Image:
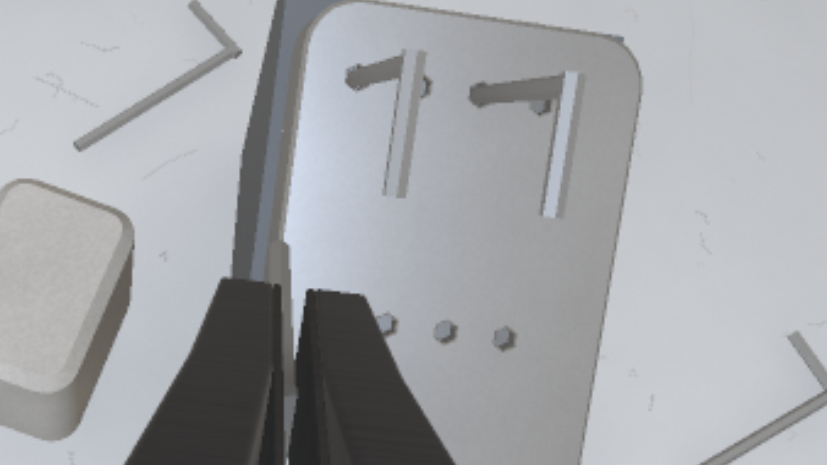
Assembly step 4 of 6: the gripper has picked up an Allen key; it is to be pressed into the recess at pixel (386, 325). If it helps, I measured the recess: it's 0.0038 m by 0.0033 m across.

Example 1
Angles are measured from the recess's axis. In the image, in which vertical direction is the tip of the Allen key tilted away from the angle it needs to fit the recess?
Up

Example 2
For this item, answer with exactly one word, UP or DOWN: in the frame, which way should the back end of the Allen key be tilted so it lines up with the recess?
UP

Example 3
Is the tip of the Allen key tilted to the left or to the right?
The tip is tilted to the right.

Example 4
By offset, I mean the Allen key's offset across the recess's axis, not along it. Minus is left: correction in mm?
19.8 mm

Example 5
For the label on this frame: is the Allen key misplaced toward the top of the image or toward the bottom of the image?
Top
